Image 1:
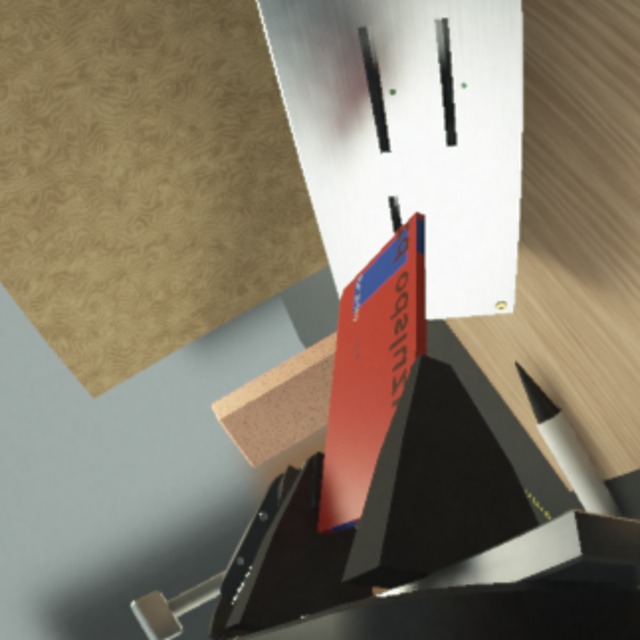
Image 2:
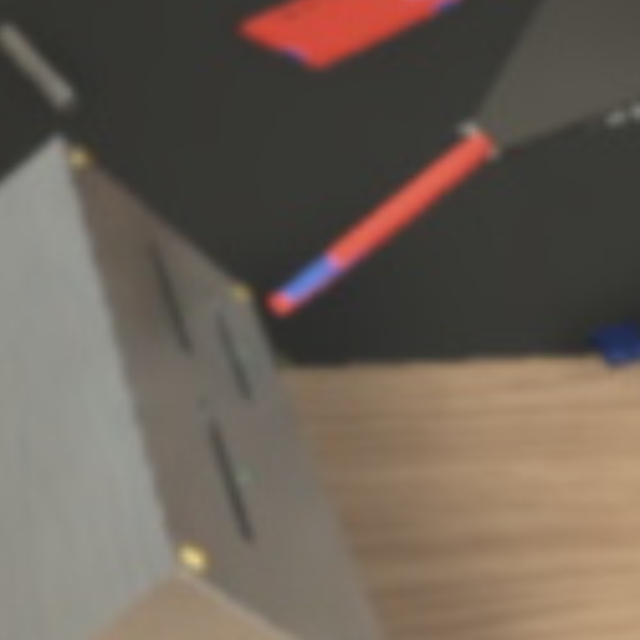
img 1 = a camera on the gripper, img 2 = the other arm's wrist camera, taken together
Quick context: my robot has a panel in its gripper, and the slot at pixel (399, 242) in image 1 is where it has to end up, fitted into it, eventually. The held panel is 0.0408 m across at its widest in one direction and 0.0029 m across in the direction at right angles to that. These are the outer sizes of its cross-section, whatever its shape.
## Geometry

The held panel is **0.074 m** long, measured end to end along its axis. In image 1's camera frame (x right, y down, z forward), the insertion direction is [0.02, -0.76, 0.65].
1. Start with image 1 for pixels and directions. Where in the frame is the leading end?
(380, 255)

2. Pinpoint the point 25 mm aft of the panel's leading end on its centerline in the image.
(375, 329)

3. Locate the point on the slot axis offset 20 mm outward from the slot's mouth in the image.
(400, 284)

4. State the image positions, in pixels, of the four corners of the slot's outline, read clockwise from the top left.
(386, 195), (398, 194), (410, 282), (400, 282)

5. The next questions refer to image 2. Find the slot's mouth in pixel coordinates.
(225, 466)

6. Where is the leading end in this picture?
(303, 290)

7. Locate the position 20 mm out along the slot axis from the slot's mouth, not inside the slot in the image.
(305, 401)

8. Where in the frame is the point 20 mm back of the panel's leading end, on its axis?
(378, 229)

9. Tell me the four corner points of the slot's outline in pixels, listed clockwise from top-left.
(197, 395), (209, 404), (256, 545), (242, 536)

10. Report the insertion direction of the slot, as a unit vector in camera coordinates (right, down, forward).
[-0.77, 0.63, 0.01]

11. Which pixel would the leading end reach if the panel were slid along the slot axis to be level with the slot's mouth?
(189, 384)

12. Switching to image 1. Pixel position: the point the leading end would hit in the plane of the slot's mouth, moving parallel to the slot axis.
(380, 190)

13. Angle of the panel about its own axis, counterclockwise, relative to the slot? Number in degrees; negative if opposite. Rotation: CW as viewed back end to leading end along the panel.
-39

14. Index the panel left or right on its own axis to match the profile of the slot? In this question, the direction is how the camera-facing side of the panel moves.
Left

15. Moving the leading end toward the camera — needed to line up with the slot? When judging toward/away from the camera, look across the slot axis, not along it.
No

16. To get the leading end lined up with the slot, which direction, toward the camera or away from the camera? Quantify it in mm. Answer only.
23 mm away

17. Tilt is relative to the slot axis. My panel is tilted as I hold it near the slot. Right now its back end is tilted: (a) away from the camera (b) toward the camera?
a

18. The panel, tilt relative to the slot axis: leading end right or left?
Right

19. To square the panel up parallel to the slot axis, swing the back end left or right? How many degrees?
2 degrees right

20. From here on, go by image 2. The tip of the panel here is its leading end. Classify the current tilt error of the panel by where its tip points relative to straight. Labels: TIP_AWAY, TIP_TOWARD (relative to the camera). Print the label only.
TIP_AWAY
